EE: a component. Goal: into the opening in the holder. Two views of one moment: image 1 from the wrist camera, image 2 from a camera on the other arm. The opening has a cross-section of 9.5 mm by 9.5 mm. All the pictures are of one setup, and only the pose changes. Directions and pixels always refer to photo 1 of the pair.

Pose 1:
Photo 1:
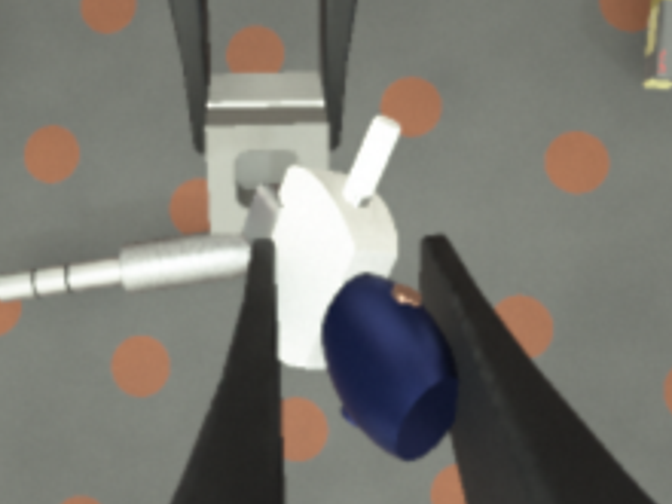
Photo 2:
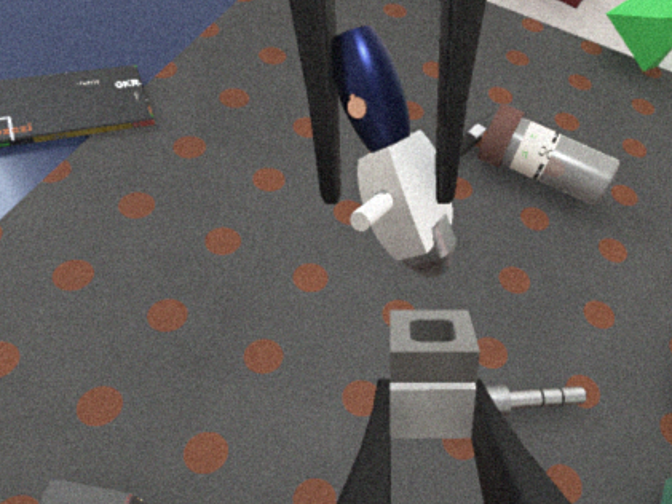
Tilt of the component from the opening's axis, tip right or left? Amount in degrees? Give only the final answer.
left, 21.3°

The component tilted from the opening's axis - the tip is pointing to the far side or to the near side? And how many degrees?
near side, 7.1°

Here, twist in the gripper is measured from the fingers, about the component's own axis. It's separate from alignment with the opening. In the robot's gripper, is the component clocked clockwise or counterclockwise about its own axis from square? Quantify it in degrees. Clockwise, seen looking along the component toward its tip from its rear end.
clockwise, 22.7°

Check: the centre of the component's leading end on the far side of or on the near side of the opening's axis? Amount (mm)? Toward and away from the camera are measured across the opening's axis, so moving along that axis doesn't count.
near side, 4.7 mm

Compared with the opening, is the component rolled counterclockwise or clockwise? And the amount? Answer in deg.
clockwise, 21.4°

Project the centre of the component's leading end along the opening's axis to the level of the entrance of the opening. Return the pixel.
[266, 151]

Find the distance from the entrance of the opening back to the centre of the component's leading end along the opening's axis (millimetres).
15.4 mm

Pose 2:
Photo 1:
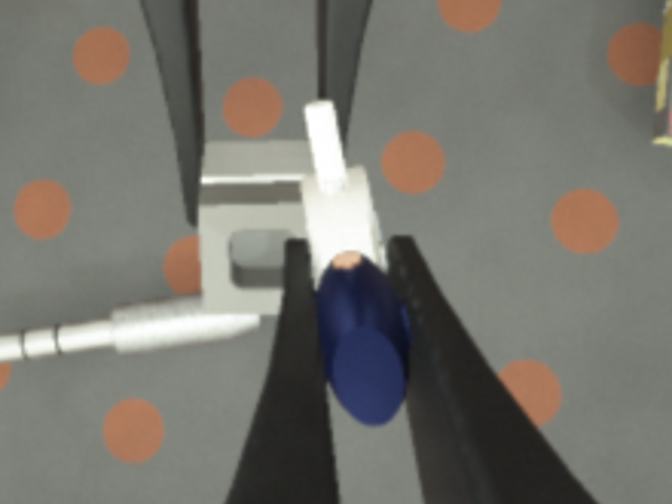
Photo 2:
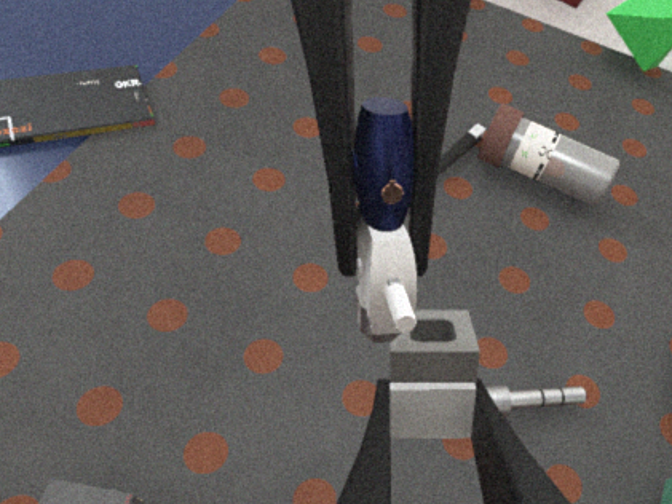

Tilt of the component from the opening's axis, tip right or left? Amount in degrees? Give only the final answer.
right, 0.6°

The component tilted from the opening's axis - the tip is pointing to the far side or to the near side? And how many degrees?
far side, 6.3°

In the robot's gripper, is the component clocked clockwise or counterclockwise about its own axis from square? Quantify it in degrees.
counterclockwise, 10.0°

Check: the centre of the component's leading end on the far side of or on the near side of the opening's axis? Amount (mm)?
near side, 7.8 mm

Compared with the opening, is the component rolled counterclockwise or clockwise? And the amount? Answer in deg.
counterclockwise, 10.1°

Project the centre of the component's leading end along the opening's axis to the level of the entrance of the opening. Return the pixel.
[339, 204]

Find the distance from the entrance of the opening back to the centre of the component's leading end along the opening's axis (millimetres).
3.5 mm

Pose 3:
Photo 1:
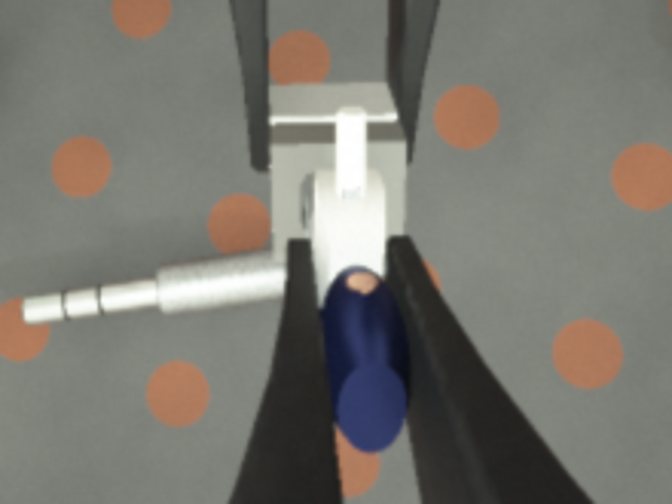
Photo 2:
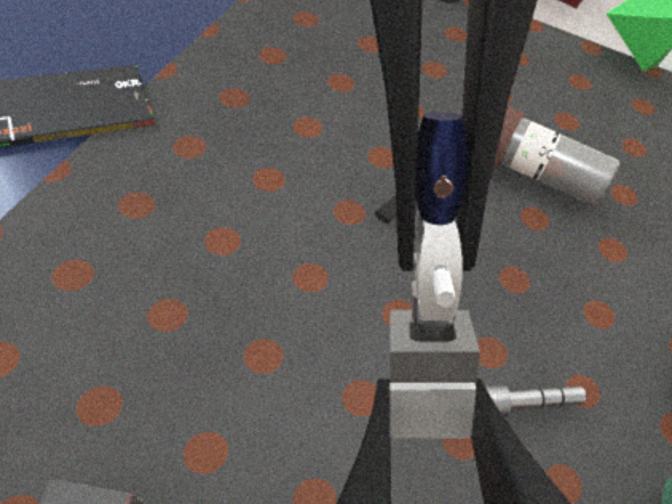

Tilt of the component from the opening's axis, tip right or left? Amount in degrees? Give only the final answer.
0.0°

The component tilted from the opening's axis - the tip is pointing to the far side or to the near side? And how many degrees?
0.0°

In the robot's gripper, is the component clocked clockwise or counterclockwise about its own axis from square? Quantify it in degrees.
0.0°

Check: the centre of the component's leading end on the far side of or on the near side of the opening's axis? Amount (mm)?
0.0 mm

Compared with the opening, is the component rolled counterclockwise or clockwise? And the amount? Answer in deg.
0.0°

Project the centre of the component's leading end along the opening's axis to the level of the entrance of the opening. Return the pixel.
[338, 203]

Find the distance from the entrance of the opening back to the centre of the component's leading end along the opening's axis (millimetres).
0.1 mm

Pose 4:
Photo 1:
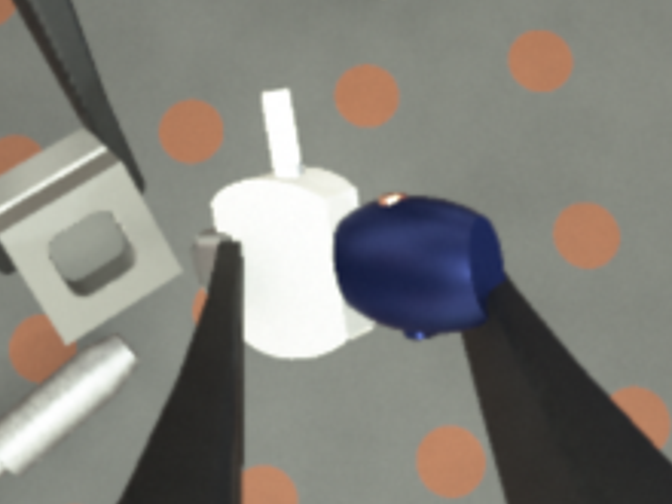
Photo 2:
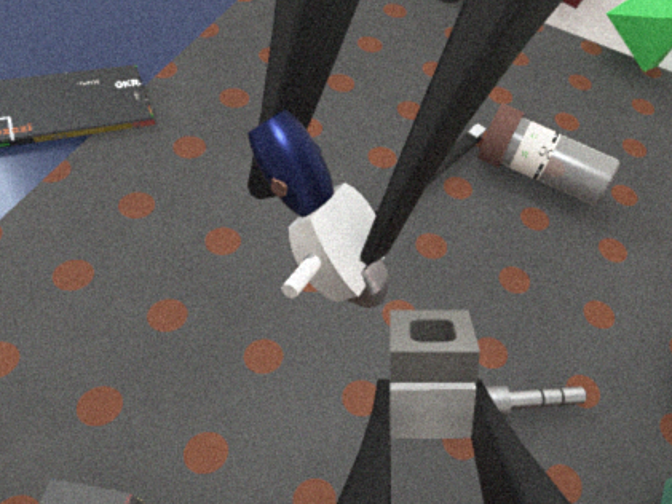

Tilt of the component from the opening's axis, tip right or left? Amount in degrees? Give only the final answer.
left, 24.7°

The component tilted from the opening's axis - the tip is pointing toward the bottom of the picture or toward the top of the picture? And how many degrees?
down, 12.3°

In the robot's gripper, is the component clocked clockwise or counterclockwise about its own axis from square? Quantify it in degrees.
counterclockwise, 11.8°

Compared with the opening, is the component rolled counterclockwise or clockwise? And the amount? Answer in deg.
clockwise, 22.9°

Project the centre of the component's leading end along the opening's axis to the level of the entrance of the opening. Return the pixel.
[197, 251]

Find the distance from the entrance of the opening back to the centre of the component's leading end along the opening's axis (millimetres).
3.0 mm

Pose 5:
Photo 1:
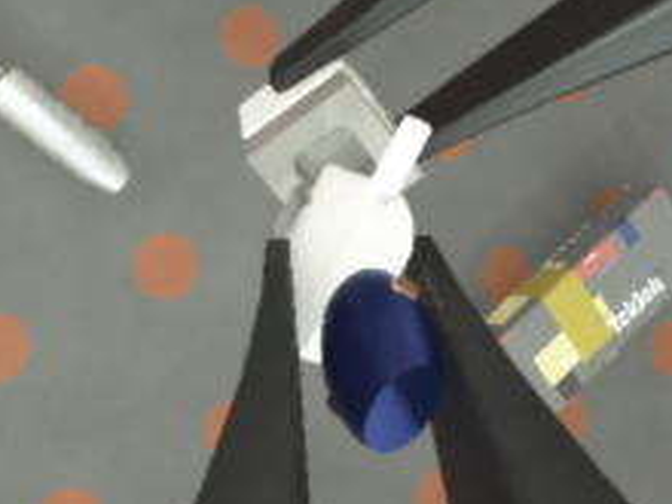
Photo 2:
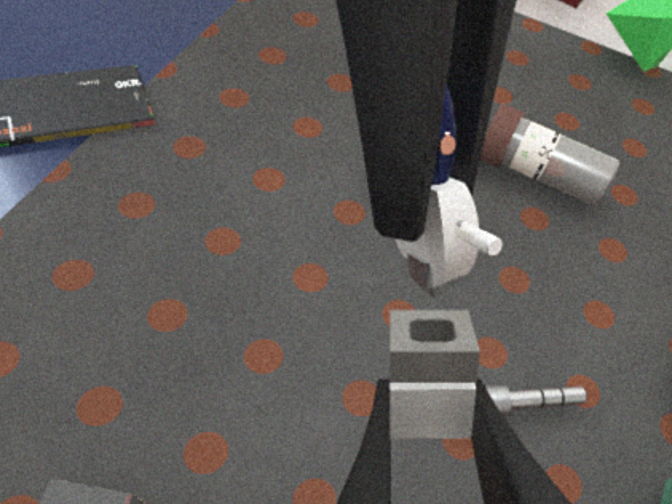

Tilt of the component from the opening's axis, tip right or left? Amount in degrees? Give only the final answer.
left, 5.4°

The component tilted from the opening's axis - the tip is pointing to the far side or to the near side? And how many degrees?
near side, 5.2°

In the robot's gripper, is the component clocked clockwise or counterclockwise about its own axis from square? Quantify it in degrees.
clockwise, 26.2°

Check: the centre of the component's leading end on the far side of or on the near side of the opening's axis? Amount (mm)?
far side, 1.0 mm

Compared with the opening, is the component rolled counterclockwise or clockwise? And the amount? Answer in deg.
counterclockwise, 28.0°

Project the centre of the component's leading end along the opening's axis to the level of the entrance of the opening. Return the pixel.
[301, 184]

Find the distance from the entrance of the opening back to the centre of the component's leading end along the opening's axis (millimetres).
6.6 mm

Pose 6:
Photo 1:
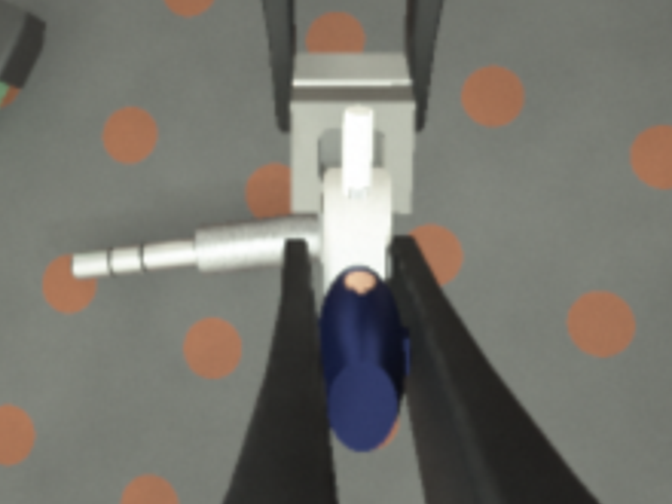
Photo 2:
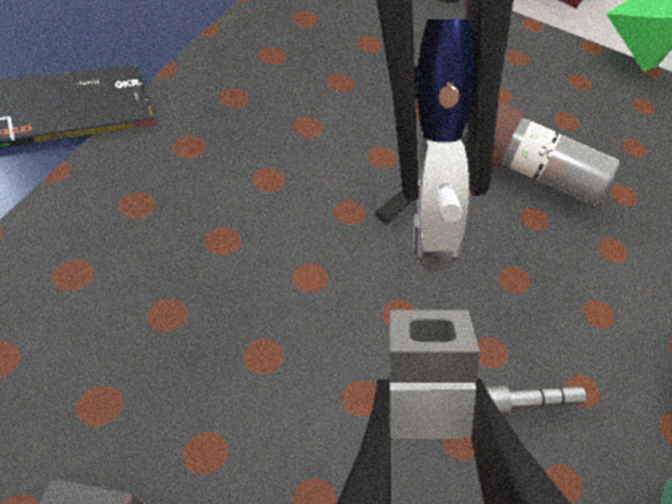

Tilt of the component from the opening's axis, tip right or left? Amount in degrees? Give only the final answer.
0.0°

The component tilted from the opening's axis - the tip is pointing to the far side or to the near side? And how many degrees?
0.0°

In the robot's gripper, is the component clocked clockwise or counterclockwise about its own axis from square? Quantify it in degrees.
0.0°

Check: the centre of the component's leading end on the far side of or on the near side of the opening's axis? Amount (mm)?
far side, 0.1 mm

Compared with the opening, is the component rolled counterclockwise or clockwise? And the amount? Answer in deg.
0.0°

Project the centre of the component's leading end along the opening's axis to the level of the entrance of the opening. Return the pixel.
[351, 159]

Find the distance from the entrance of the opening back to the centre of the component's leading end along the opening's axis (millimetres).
14.4 mm
